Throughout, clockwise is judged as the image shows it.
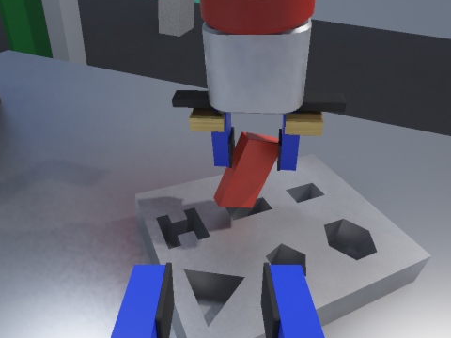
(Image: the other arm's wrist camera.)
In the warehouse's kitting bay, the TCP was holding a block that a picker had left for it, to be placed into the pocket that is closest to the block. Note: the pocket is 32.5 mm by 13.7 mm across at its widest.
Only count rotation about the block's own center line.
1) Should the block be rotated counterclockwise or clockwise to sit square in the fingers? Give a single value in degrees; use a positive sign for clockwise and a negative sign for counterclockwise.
+35
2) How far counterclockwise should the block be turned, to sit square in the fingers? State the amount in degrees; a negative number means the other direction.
-35
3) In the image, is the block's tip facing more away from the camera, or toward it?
Away
